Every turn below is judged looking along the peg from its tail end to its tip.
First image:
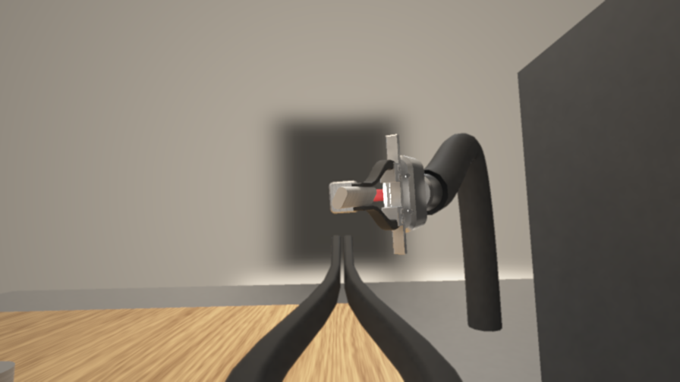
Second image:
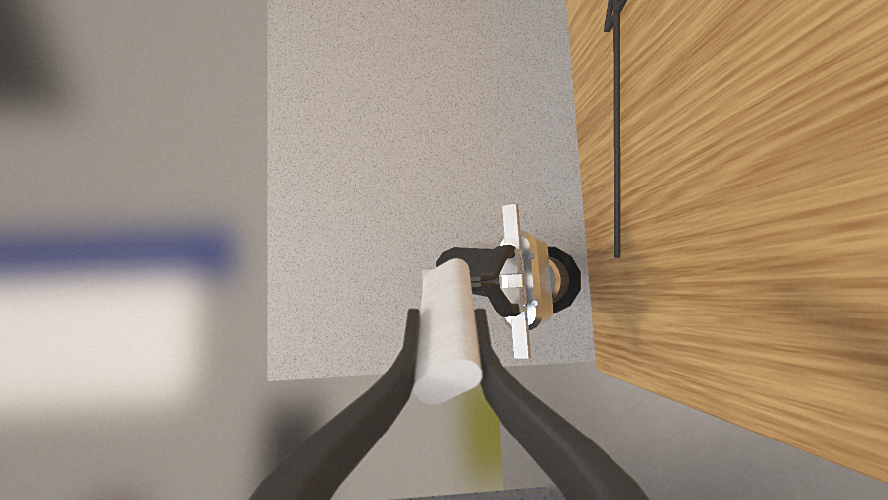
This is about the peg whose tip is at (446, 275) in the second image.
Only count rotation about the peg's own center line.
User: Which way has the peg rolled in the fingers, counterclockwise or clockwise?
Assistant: Counterclockwise
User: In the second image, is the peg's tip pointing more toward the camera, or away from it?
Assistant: Away
